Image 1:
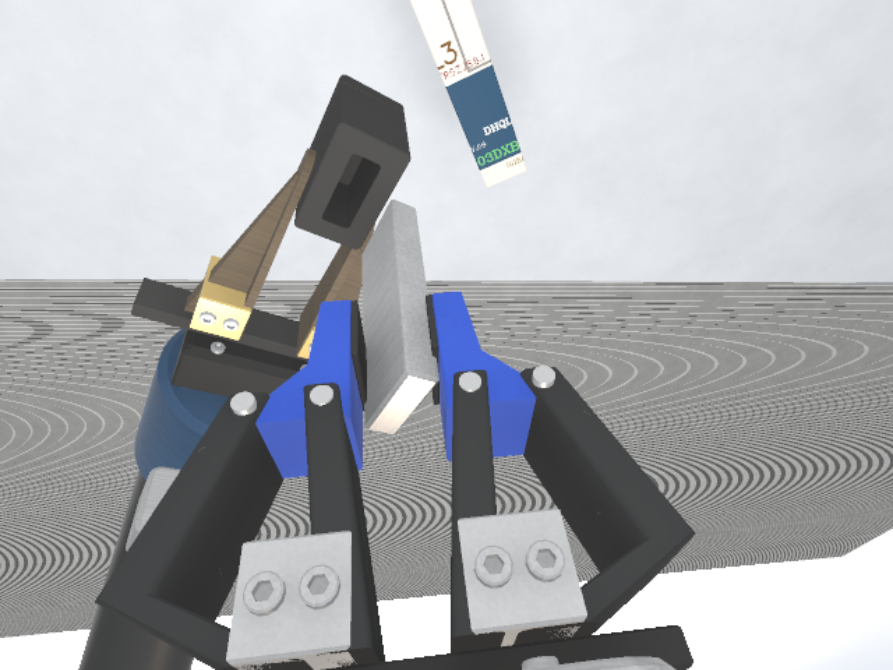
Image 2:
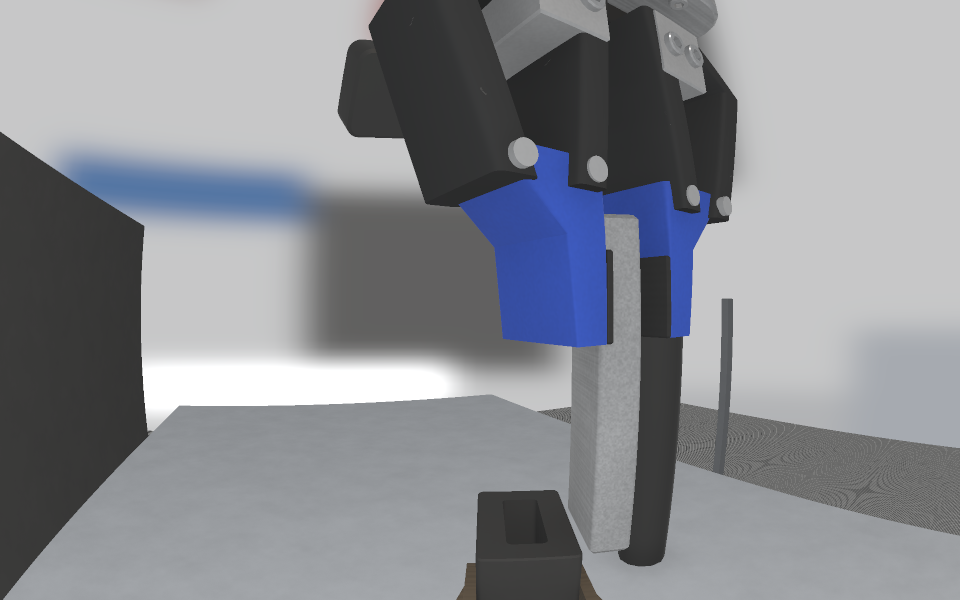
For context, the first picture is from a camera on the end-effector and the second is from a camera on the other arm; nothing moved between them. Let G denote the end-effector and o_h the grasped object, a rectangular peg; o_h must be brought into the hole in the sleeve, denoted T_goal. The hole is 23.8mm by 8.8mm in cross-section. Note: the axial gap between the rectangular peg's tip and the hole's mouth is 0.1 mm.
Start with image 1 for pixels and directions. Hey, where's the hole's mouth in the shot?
[350, 193]
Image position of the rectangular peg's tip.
[388, 231]
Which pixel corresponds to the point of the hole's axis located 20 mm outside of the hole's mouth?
[350, 234]
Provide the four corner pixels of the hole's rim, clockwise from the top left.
[352, 152], [382, 166], [348, 229], [320, 218]
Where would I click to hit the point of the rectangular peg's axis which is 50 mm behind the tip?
[396, 352]
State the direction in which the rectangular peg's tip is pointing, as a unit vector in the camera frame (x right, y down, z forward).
[-0.12, -0.74, 0.66]
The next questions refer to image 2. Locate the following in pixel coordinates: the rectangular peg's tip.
[595, 528]
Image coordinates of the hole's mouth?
[523, 519]
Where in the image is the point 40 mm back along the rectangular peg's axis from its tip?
[603, 352]
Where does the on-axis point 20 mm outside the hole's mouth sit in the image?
[524, 440]
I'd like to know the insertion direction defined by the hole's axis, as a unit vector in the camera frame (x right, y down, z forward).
[0.01, 1.00, -0.03]
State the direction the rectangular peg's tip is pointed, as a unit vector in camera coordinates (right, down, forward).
[0.01, 1.00, -0.03]
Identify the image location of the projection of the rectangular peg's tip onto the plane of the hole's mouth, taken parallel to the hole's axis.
[595, 529]
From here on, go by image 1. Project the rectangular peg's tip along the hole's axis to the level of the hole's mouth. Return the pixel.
[388, 231]
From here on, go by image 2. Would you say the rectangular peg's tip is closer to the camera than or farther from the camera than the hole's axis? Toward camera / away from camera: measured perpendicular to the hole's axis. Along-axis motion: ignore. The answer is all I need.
Closer
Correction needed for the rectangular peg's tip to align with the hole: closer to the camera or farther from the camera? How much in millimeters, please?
Farther, 4 mm
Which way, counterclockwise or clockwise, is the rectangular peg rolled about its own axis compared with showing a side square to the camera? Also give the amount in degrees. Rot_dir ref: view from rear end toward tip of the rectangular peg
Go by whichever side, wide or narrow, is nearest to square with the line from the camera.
Counterclockwise, 17°
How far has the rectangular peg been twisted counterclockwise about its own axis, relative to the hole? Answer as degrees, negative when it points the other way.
2
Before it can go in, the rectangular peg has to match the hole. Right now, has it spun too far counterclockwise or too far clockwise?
counterclockwise
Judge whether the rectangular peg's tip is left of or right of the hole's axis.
Right
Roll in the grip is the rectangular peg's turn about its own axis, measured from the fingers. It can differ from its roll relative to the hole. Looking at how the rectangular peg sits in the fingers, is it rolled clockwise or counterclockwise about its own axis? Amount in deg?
Clockwise, 29°
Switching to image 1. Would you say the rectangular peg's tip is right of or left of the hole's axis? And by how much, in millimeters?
Right, 11 mm
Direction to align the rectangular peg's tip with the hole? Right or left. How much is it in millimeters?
Left, 11 mm
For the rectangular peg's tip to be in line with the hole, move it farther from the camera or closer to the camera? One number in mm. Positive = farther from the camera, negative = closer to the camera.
-13
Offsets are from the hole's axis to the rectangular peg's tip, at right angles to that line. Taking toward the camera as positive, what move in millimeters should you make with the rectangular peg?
13 mm
